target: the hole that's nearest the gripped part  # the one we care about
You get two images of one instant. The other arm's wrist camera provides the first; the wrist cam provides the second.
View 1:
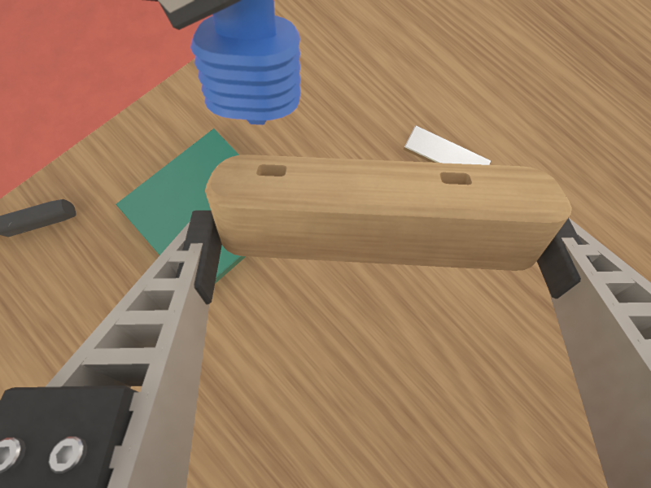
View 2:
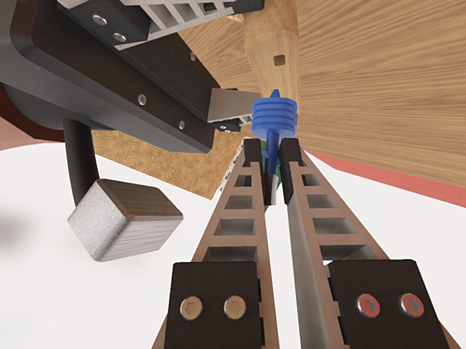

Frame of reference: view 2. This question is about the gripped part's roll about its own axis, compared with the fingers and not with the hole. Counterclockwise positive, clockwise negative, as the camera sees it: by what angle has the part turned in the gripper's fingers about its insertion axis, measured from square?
18°
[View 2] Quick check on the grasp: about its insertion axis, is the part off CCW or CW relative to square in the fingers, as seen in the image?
CCW
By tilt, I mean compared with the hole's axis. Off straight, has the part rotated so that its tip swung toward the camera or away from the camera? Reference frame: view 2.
Toward the camera
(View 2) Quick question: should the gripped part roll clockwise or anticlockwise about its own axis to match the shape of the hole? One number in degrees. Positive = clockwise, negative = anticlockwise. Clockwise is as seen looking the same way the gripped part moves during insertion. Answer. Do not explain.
2
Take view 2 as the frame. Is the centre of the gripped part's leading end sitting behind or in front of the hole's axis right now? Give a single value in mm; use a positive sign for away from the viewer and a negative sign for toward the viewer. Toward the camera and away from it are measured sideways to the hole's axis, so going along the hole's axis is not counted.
-1.0
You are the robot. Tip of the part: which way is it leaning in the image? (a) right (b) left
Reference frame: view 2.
a
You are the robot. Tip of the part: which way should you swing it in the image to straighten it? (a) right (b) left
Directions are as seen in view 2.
b
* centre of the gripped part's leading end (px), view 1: (257, 121)
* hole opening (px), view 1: (271, 170)
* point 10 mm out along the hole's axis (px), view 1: (266, 126)
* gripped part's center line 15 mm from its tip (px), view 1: (246, 34)
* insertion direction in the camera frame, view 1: [-0.01, 0.67, 0.74]
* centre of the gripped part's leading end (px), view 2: (276, 90)
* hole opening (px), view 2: (279, 60)
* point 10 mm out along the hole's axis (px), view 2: (280, 87)
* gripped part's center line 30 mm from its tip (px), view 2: (269, 178)
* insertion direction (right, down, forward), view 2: [-0.01, -0.99, 0.17]
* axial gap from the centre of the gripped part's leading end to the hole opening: 11.7 mm
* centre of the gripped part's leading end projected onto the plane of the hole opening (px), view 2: (275, 59)
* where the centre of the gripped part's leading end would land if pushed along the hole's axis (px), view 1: (265, 174)
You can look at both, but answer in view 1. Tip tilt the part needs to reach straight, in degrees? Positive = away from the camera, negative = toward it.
-7°
